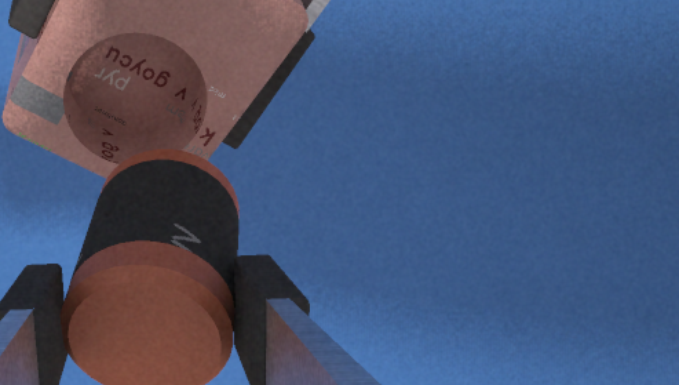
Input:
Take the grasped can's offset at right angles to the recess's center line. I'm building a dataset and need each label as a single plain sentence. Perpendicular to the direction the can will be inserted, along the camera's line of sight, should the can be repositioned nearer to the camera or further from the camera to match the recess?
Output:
It should be repositioned nearer to the camera.

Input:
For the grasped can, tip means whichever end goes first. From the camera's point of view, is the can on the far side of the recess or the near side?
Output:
The far side

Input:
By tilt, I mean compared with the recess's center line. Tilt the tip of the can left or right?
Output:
Left

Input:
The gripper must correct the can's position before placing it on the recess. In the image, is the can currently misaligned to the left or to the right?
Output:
To the right

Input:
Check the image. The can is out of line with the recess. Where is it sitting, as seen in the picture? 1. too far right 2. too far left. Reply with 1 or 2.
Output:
1

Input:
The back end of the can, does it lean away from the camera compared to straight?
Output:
No
